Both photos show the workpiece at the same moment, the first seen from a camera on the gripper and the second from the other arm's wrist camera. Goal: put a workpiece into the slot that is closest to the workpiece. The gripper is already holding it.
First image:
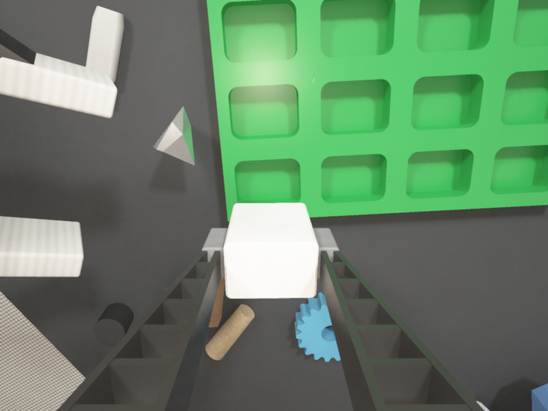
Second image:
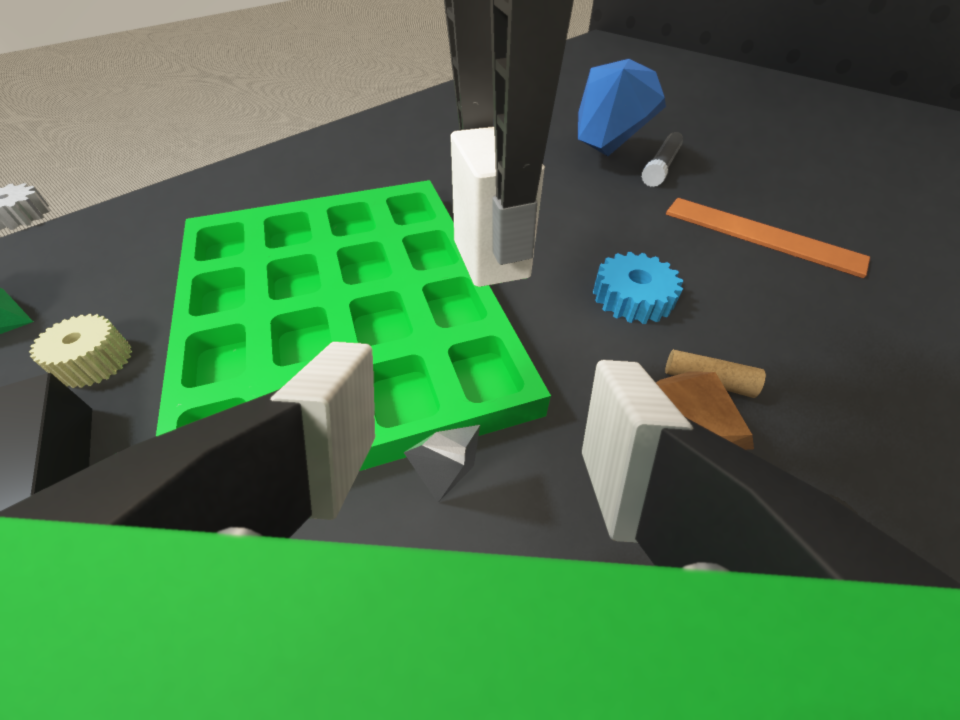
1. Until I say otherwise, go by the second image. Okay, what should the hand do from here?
Turn the workpiece 3° anticlockwise, as seen from its back end. Then push it straight in.
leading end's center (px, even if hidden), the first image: (269,225)
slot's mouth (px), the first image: (268,183)
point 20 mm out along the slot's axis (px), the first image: (268,194)
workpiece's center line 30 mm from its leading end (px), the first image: (270,259)
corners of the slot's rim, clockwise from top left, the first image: (233,161), (300,157), (301,204), (237,208)
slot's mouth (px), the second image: (484,367)
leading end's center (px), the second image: (491,258)
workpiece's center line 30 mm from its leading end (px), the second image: (494,177)
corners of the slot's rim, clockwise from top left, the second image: (444,346), (498,333), (528,389), (469,405)
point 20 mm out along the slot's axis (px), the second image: (485,337)
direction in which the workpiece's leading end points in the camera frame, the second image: [-0.01, 0.64, 0.77]
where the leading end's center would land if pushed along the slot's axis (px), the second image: (487,366)
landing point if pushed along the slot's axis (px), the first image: (268,185)
